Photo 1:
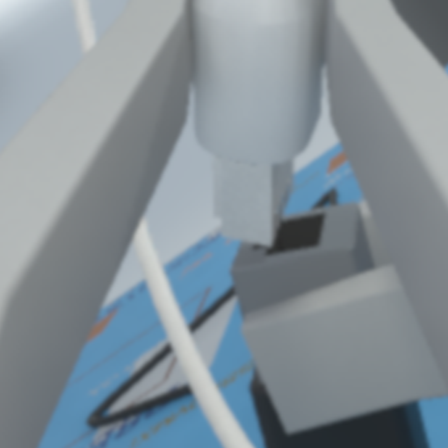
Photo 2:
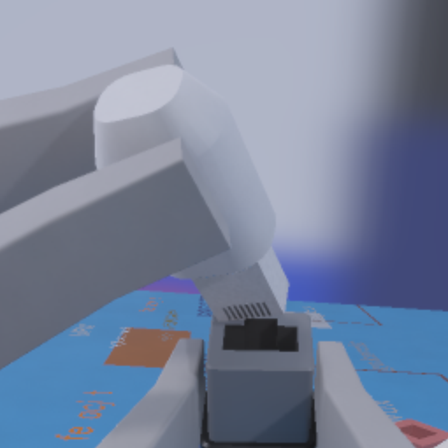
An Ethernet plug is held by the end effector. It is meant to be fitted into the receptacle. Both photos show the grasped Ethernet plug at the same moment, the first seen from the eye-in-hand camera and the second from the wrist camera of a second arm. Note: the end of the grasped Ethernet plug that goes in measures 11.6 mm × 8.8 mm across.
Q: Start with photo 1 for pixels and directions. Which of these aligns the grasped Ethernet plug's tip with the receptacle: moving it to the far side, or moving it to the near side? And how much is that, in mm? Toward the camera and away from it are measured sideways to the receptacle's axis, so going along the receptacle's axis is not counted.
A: Far side, 0.3 mm
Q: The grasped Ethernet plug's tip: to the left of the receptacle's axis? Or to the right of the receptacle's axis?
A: Left
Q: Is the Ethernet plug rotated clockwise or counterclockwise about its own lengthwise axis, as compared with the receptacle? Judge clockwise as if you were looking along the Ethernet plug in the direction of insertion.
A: Clockwise
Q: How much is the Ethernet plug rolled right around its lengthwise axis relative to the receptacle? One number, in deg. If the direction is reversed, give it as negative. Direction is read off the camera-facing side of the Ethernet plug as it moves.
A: -10
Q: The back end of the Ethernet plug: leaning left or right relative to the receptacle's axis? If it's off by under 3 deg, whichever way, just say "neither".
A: Right
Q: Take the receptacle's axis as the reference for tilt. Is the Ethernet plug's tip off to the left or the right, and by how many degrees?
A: The left, 12°
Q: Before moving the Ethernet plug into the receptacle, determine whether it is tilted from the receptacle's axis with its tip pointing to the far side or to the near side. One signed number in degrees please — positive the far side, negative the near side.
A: 24
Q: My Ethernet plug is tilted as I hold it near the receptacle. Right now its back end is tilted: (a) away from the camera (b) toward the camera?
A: b
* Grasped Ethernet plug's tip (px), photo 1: [258, 213]
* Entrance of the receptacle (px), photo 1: [296, 233]
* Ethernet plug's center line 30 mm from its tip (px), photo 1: [260, 20]
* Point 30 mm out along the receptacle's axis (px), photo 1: [242, 19]
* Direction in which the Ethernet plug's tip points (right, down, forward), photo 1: [-0.01, 0.87, 0.49]
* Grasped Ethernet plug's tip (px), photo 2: [254, 303]
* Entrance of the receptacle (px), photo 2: [260, 337]
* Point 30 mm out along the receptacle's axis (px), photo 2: [264, 160]
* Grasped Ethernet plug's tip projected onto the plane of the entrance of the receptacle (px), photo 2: [254, 323]
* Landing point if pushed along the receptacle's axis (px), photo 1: [265, 242]
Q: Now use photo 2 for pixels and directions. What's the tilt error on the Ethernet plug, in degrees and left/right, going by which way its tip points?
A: 20° right
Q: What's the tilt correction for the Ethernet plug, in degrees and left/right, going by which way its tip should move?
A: 20° left
